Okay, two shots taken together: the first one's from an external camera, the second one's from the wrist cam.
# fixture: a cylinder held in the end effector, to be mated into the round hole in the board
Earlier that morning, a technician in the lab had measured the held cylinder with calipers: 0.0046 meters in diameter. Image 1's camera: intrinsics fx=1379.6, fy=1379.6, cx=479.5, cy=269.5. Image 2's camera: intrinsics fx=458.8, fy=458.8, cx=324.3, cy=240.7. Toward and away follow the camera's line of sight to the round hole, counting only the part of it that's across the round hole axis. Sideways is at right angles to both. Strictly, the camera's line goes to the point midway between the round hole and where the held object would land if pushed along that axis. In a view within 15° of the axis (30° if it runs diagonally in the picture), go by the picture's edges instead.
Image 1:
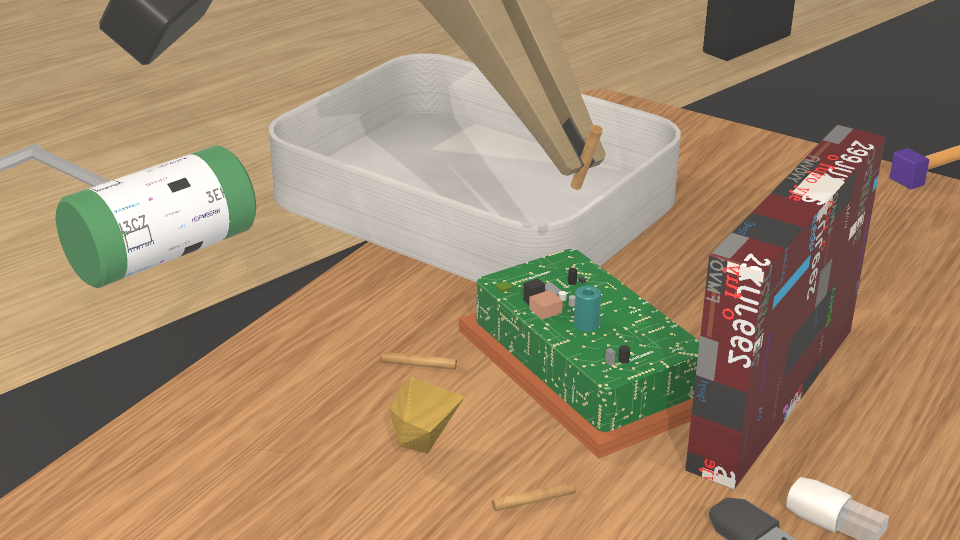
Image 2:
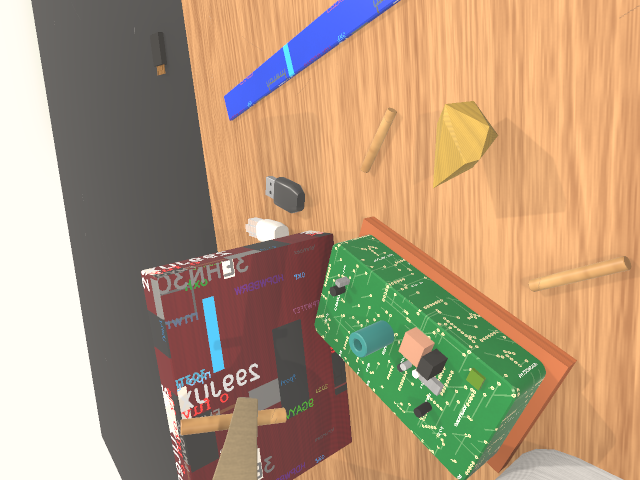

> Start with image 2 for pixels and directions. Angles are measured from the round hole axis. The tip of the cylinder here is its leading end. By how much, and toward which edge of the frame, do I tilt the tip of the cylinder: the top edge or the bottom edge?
19.0° toward the top edge
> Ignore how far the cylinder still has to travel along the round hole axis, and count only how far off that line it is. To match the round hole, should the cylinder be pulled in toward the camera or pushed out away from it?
Pushed out
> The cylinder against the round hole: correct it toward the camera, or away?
away
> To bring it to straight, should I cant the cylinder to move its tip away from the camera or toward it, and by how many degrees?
Tip away from the camera, 11.0°
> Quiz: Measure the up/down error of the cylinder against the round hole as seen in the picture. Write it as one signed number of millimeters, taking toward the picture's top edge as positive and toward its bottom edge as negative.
-10.7 mm
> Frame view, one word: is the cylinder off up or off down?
down
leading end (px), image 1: (575, 185)
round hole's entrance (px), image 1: (588, 291)
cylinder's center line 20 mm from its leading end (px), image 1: (588, 151)
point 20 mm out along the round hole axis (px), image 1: (590, 250)
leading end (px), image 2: (284, 414)
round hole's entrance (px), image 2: (357, 345)
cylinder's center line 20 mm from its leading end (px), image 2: (223, 422)
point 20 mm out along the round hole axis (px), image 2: (318, 363)
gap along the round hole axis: 43.8 mm
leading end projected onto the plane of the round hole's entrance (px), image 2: (378, 366)
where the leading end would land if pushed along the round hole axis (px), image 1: (571, 278)
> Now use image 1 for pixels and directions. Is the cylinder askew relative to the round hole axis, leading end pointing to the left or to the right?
left
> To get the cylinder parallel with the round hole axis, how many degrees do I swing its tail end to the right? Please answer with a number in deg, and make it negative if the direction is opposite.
-12.5
